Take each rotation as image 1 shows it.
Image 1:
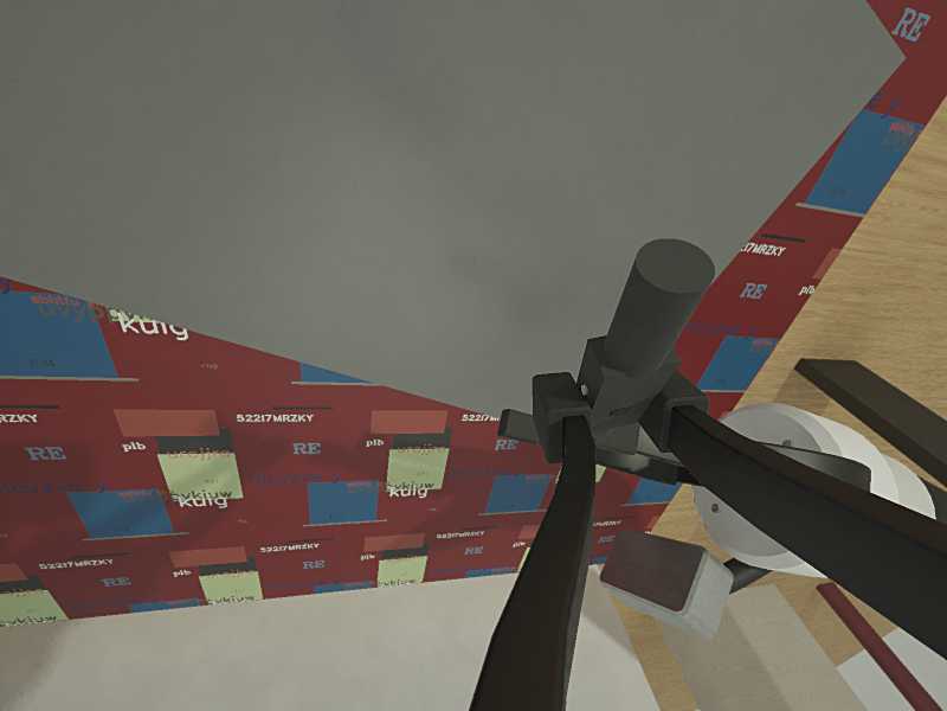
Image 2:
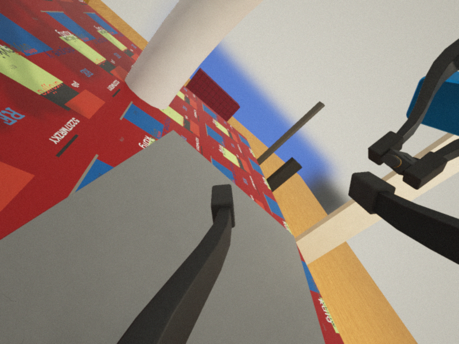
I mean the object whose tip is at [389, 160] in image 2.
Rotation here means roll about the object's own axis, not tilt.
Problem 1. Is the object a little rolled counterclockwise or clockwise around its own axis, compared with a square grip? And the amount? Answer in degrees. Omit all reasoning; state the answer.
Counterclockwise, 8°
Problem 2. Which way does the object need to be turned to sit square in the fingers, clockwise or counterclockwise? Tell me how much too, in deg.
Clockwise, 8°
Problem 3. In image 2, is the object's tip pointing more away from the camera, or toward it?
Toward
